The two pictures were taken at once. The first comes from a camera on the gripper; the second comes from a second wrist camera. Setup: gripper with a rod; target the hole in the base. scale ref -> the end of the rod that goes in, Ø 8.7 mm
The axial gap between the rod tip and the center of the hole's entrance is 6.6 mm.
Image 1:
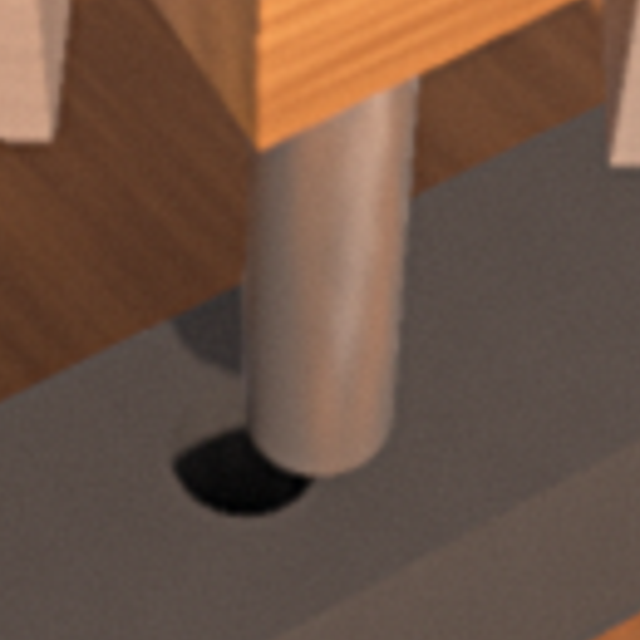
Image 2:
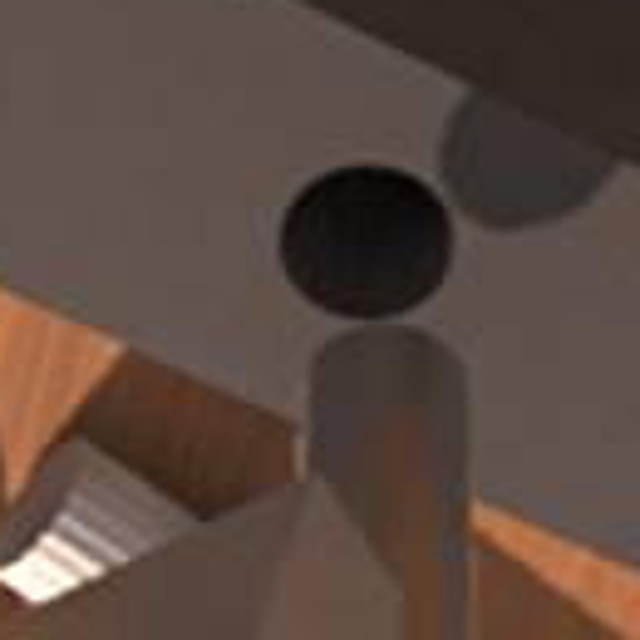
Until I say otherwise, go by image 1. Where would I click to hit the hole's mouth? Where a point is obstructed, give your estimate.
(246, 448)

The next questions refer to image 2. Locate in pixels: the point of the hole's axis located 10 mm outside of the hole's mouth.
(365, 348)

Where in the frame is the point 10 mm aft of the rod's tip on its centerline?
(384, 498)

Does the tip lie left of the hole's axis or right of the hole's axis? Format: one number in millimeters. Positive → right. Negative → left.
1.0

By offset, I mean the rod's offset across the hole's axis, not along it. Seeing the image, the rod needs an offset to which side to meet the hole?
The left

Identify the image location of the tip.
(384, 385)

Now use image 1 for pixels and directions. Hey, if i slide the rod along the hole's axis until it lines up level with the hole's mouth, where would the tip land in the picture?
(316, 470)

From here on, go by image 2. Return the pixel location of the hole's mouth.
(366, 244)

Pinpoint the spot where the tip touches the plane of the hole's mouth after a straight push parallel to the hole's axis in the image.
(385, 317)

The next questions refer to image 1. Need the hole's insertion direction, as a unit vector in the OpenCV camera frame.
[-0.01, 0.65, 0.76]

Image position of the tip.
(318, 416)

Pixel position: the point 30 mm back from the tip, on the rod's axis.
(329, 122)

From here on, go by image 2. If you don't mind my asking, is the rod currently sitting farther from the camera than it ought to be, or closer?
farther

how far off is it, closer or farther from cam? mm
farther, 4.4 mm

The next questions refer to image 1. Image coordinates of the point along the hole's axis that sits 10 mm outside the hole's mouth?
(246, 363)

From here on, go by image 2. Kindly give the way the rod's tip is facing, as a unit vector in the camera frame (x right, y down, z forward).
[0.03, -0.70, 0.72]
